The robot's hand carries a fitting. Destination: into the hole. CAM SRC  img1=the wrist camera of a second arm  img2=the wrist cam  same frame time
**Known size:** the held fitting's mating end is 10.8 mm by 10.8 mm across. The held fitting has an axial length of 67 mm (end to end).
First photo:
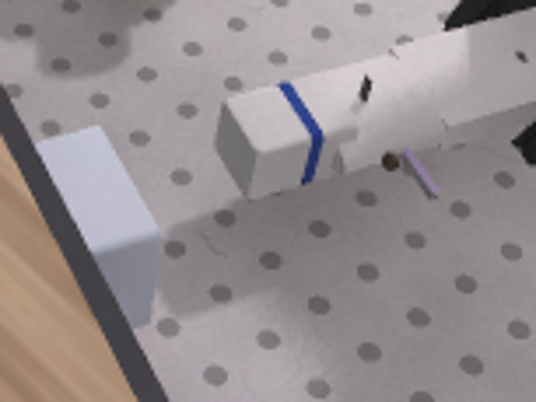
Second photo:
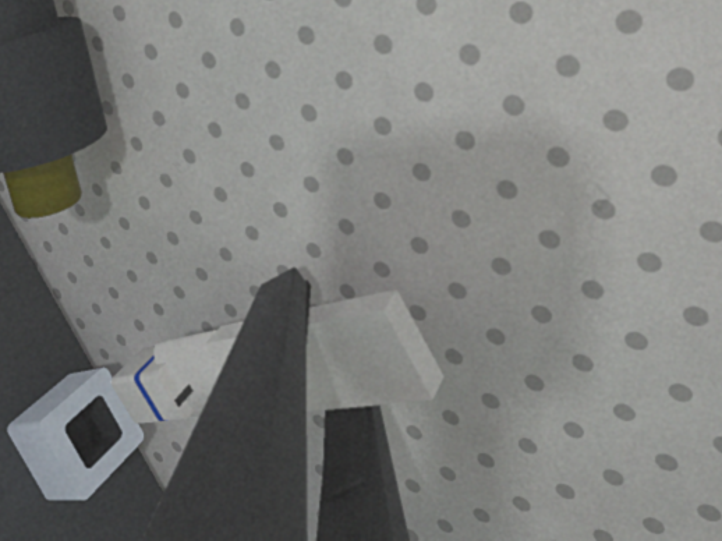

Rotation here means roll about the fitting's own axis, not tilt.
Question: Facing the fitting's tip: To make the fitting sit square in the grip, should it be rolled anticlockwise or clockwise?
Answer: clockwise

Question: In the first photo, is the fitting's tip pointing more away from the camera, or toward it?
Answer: toward

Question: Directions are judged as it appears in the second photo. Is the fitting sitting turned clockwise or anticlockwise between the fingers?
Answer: clockwise

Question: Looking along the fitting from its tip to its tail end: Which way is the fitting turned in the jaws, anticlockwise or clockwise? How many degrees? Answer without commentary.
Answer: 8 degrees anticlockwise
